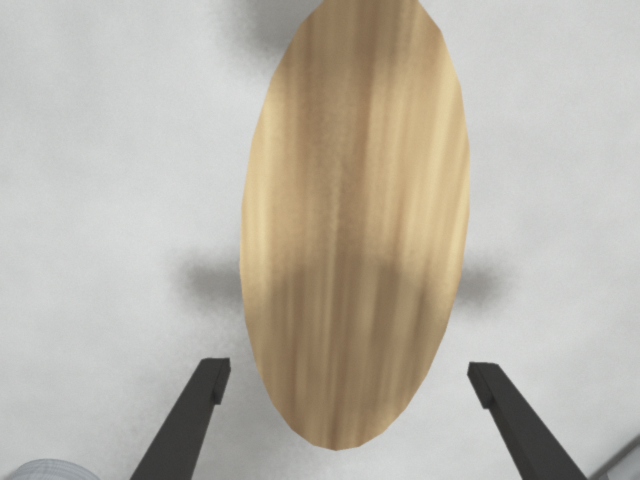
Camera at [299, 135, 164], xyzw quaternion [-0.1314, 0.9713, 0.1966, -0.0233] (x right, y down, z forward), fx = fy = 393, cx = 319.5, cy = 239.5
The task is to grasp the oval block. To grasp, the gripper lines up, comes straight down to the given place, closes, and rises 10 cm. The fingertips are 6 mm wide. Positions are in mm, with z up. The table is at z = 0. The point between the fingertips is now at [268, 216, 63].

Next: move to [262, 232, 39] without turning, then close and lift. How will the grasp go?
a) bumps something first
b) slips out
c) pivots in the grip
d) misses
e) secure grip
e

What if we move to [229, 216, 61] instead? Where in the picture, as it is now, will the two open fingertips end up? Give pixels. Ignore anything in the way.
[344, 384] and [571, 388]

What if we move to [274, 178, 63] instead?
[234, 254] and [503, 258]
